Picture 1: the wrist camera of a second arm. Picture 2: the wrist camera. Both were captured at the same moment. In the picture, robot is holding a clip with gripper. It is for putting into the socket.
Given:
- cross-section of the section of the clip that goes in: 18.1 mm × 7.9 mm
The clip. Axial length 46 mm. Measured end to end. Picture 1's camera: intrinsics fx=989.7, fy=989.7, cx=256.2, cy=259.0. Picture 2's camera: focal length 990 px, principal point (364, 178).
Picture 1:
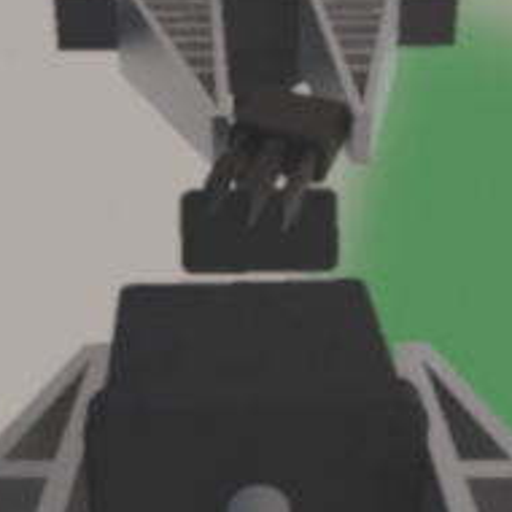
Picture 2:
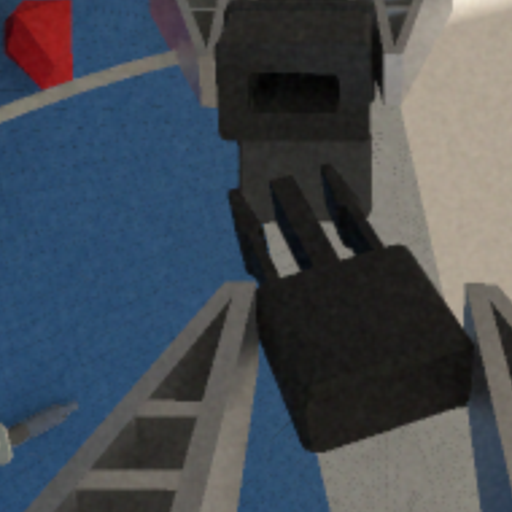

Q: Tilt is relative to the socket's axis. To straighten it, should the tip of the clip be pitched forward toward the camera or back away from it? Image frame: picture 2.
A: The tip should be pitched back away from the camera.
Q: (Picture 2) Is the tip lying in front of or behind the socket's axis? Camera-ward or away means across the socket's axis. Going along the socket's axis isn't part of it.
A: In front
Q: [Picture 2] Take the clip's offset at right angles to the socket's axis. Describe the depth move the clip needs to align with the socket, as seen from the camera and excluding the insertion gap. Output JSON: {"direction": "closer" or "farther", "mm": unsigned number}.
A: {"direction": "farther", "mm": 4}
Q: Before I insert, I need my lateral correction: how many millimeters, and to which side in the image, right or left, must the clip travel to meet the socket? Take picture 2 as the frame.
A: 2 mm, left
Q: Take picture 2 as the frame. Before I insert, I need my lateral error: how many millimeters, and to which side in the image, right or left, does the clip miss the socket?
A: 2 mm, right
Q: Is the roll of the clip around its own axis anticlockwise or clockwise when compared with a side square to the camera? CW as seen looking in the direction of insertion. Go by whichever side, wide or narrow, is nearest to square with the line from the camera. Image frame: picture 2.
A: Clockwise
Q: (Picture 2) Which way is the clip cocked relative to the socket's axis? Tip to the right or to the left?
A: Left
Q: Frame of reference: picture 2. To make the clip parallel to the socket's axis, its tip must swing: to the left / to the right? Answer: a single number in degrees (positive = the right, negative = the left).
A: 20.7
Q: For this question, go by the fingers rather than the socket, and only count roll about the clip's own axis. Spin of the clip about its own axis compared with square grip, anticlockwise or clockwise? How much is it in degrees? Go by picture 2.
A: 6.1° anticlockwise
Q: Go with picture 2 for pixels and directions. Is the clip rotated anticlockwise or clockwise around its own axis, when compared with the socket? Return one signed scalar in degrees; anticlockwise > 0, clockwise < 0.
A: 7.3
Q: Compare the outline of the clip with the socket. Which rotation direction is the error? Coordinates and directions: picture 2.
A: Counterclockwise
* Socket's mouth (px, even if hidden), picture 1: (244, 352)
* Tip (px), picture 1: (242, 209)
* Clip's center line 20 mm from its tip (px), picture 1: (271, 163)
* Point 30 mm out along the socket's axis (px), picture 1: (235, 256)
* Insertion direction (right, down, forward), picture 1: [0.06, 0.43, -0.90]
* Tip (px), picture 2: (283, 197)
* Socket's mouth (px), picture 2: (293, 93)
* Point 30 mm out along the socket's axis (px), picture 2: (282, 148)
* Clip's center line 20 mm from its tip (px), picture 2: (323, 272)
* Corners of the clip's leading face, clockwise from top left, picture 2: (226, 190), (331, 162), (336, 205), (235, 233)
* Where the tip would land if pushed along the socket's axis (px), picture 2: (304, 74)
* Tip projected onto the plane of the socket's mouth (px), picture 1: (262, 378)
